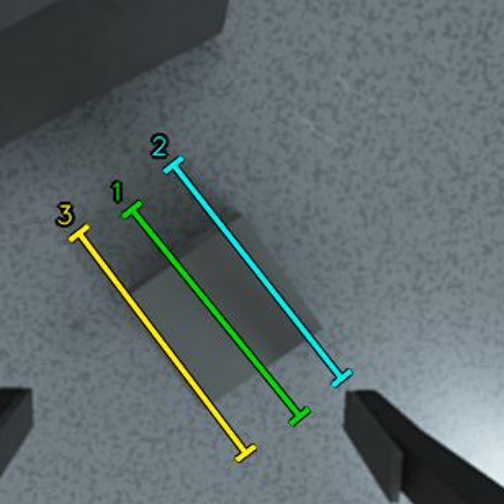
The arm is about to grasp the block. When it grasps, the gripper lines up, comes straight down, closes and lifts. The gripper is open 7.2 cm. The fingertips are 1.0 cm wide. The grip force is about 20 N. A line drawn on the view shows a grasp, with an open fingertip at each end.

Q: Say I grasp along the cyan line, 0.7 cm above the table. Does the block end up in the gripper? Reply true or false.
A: true
